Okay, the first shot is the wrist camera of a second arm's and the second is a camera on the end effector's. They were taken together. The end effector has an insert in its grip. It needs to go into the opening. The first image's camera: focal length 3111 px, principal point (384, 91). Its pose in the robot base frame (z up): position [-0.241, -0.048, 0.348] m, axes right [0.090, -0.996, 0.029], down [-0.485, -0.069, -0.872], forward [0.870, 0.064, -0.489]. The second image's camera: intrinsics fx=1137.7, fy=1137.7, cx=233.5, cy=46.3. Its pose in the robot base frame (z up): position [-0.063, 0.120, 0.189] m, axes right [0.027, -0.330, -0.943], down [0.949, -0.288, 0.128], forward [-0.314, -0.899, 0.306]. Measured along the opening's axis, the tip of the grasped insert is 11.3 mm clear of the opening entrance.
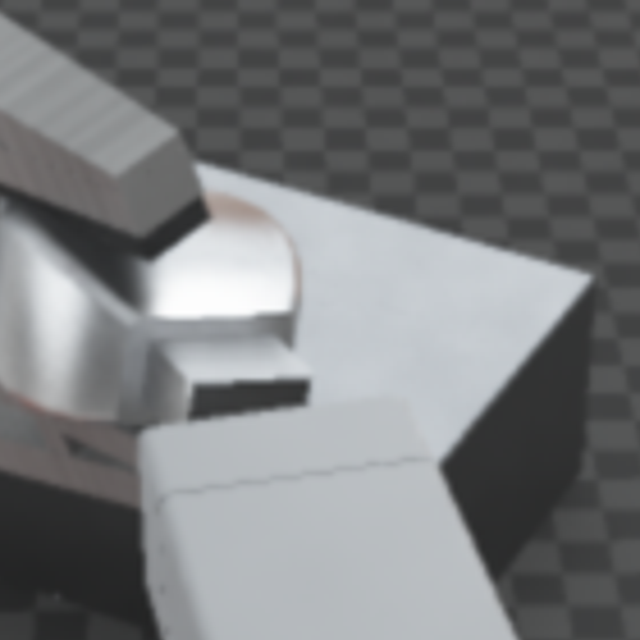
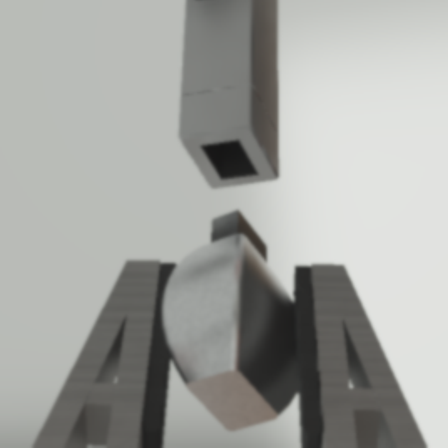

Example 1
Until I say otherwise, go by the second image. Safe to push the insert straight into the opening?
No. Tilt the insert's rear end 14 degrees away from the camera, pivoting on its tip. Twist it 12 degrees clockwise, as seen from its rear end. Move the insert 1.6 mm left. Then guide it straight in.

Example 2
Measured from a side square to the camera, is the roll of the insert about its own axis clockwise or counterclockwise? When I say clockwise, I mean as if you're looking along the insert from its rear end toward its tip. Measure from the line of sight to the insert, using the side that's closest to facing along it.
Counterclockwise

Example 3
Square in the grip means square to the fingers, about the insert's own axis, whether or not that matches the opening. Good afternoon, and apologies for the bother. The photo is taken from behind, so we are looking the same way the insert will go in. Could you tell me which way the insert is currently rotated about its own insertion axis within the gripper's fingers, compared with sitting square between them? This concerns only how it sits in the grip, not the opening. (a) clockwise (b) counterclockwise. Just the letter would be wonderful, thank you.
b

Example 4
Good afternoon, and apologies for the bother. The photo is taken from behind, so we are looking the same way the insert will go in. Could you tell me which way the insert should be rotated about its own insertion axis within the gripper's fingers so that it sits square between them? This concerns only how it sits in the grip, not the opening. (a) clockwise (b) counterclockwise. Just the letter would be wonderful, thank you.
a

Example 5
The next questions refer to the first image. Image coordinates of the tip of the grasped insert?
(248, 409)

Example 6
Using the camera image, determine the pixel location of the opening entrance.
(275, 490)

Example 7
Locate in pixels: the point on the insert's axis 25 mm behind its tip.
(90, 251)

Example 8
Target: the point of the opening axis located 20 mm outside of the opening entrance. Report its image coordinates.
(212, 318)

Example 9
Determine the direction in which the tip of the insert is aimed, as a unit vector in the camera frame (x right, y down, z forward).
[0.46, 0.34, -0.82]

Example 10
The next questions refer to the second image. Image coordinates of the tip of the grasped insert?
(240, 231)

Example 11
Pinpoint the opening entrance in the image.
(230, 160)

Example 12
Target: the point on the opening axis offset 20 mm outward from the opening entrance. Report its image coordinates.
(227, 289)

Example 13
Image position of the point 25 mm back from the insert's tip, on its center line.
(233, 387)

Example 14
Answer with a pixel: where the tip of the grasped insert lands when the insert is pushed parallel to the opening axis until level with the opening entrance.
(241, 160)

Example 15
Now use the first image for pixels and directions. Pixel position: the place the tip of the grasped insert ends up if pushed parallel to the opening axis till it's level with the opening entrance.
(286, 511)

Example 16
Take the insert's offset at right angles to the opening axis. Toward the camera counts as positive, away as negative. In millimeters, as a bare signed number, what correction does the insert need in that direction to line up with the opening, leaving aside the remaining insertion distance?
1.6
